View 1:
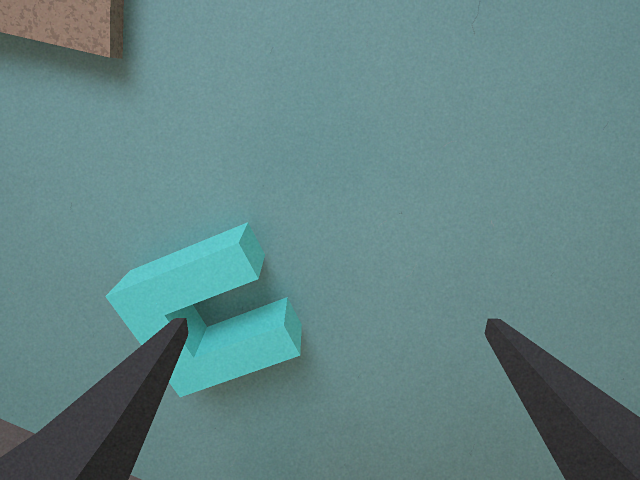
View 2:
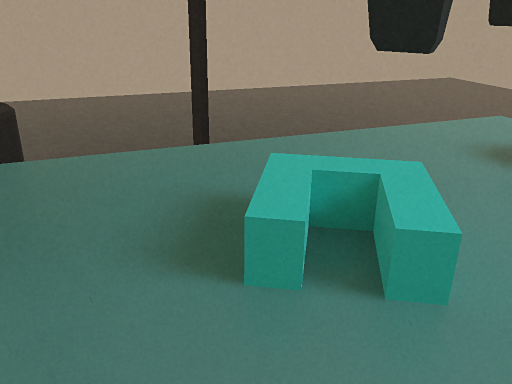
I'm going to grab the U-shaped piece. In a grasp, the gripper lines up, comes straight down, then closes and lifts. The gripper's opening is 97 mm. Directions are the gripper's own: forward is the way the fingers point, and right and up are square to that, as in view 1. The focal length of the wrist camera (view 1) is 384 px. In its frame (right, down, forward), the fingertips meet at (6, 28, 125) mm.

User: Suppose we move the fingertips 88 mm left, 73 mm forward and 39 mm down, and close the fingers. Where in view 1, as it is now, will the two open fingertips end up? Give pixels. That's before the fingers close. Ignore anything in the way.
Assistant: (72, 305) and (254, 306)

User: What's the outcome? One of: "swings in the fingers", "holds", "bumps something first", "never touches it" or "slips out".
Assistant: holds

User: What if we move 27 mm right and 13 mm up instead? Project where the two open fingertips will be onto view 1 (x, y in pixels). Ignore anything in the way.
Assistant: (269, 289) and (578, 290)

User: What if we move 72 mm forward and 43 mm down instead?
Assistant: (237, 313) and (417, 313)
